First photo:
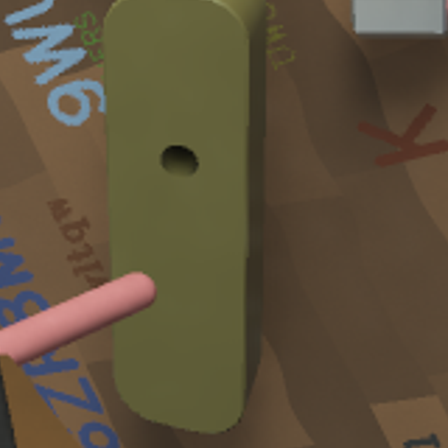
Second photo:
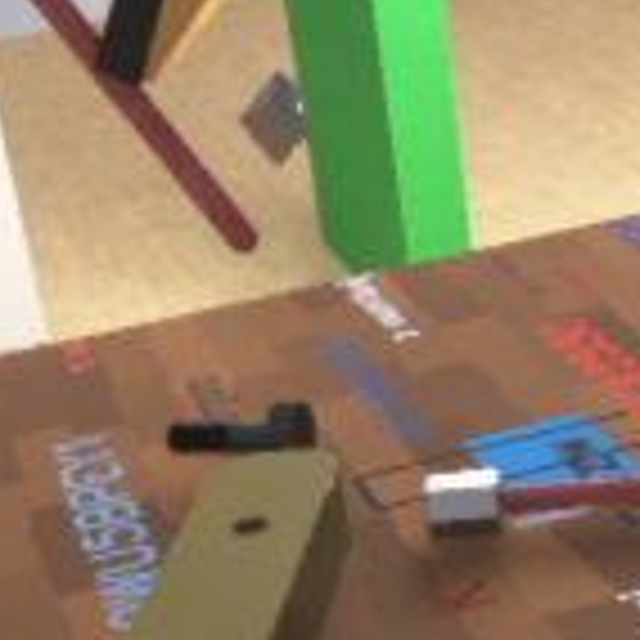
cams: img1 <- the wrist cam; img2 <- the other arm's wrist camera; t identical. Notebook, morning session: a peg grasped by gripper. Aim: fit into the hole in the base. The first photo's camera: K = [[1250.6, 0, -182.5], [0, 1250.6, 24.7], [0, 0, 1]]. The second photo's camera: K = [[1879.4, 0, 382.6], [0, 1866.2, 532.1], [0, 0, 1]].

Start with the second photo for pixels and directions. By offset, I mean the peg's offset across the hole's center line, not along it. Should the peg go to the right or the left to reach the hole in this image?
The left

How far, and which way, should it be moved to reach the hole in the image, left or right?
8 mm left

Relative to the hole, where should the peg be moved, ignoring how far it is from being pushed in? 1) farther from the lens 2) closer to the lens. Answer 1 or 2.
2

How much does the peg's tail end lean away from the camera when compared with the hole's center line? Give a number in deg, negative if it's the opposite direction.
12

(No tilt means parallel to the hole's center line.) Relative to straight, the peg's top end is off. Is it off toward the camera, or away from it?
away
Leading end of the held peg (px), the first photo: (150,285)
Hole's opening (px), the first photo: (179,161)
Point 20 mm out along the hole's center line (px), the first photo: (147,222)
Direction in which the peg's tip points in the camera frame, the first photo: [0.86, -0.23, 0.46]
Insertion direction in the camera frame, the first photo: [0.47, -0.37, 0.80]
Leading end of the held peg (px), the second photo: (252,250)
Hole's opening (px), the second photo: (250,526)
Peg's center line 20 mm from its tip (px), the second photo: (167,145)
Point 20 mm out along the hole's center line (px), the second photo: (229,412)
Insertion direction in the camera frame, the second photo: [0.14, 0.89, 0.45]
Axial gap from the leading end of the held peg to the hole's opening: 44 mm
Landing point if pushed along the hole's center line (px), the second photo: (297,508)
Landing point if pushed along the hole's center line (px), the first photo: (221,136)
